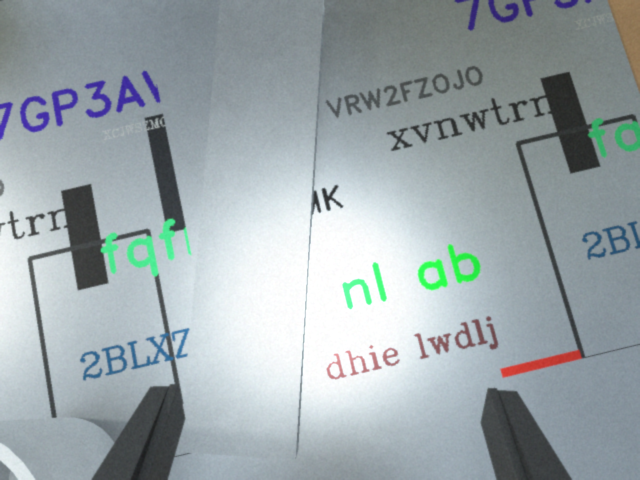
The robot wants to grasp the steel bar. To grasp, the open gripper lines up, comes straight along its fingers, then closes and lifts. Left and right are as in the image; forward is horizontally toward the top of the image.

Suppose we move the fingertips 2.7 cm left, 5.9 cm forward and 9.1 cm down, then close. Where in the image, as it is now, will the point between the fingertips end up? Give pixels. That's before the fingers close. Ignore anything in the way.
[263, 217]

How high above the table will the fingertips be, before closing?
1.2 cm

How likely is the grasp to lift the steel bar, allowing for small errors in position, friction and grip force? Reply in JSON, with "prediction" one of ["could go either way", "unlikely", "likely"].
{"prediction": "likely"}
